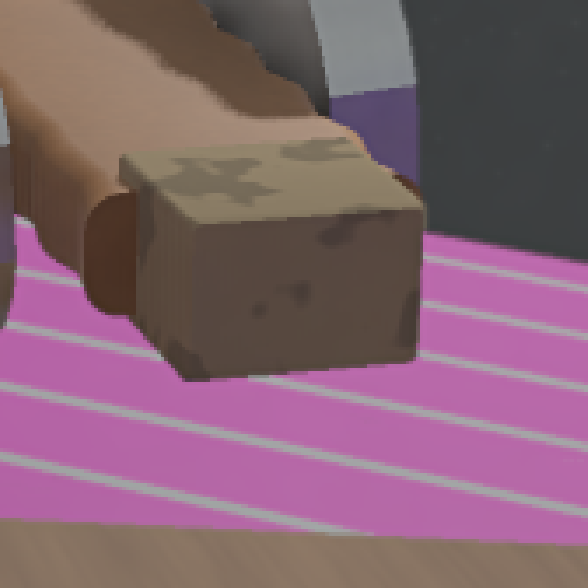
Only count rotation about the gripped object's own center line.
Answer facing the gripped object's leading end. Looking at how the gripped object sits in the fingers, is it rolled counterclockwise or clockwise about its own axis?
clockwise

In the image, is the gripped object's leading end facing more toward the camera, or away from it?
toward

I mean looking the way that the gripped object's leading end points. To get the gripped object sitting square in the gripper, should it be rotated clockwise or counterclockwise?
clockwise
